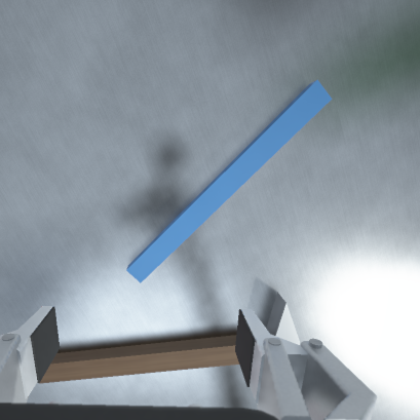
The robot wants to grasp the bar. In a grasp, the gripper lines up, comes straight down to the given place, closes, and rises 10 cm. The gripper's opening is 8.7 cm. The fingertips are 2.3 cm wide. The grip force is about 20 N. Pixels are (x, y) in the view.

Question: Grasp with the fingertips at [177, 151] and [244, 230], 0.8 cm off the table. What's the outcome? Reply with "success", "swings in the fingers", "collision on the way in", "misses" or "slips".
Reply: success
